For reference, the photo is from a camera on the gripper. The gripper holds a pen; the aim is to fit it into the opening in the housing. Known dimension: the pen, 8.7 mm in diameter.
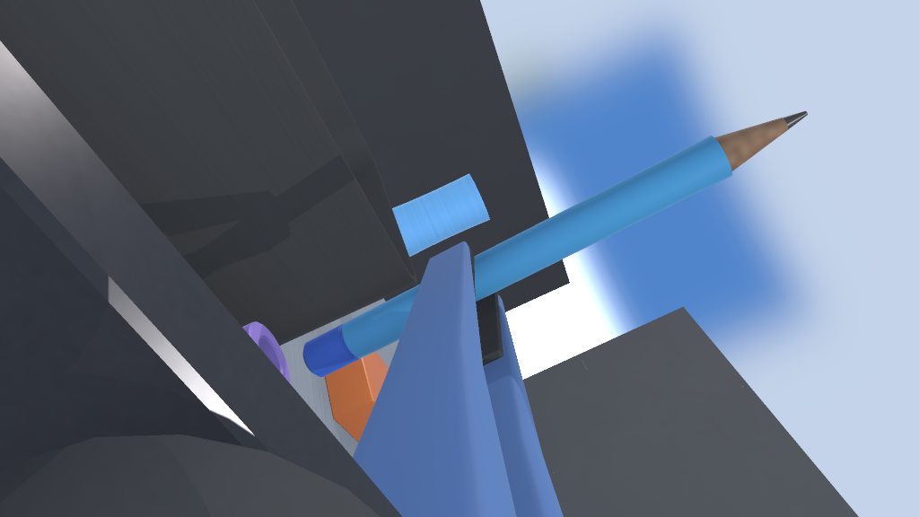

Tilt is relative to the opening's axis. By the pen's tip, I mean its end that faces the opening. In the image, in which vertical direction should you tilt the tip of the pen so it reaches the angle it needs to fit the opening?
Up
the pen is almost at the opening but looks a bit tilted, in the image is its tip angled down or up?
its tip is angled down.
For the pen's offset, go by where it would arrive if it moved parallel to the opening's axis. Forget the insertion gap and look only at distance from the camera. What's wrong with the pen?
Too far from the camera.
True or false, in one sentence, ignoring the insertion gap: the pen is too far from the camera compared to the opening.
True, it is too far from the camera.
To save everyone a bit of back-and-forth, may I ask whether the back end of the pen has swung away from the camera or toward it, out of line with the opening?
Toward
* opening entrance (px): (271,356)
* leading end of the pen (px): (312,360)
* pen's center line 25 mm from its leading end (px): (406,313)
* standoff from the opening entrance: 6 mm
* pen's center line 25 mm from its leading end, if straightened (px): (412,315)
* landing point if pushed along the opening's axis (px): (288,371)
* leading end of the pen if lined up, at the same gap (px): (296,345)
